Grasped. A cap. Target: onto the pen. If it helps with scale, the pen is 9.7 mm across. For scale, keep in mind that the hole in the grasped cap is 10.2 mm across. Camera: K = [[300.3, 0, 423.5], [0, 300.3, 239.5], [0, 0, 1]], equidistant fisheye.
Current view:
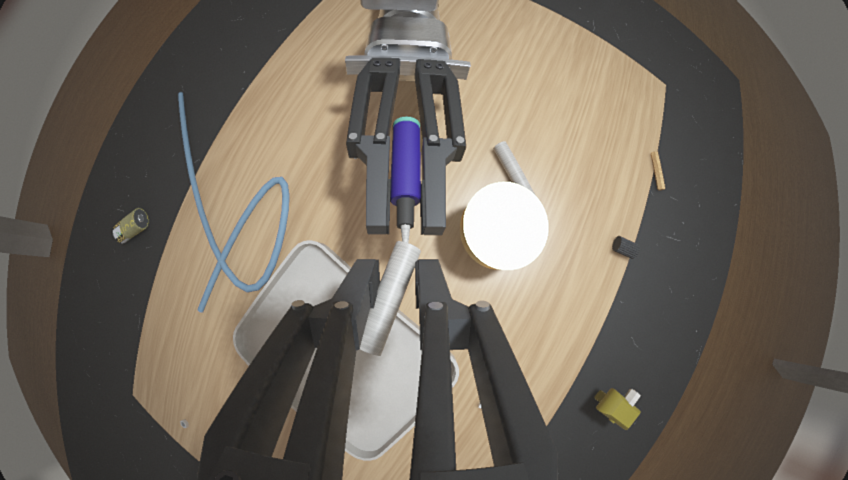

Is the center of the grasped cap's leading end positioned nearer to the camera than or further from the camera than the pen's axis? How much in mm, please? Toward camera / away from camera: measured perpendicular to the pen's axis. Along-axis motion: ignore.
3.3 mm nearer

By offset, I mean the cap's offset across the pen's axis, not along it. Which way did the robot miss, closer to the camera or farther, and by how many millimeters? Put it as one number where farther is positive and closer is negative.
-3.3 mm

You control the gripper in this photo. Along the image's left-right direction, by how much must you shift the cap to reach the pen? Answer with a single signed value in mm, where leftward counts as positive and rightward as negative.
+1.6 mm

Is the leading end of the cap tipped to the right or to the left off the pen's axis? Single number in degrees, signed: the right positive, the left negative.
21

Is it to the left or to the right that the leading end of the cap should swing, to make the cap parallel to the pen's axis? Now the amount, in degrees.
21 degrees left

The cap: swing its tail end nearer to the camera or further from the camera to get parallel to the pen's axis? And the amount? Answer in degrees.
4 degrees nearer

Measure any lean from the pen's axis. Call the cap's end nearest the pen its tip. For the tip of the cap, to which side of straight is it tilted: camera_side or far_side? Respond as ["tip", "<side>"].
["tip", "camera_side"]
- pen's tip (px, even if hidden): [405, 244]
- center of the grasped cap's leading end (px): [408, 246]
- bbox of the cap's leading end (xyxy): [396, 240, 421, 252]
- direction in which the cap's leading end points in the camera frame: [0.35, -0.90, 0.27]
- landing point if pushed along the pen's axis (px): [408, 241]
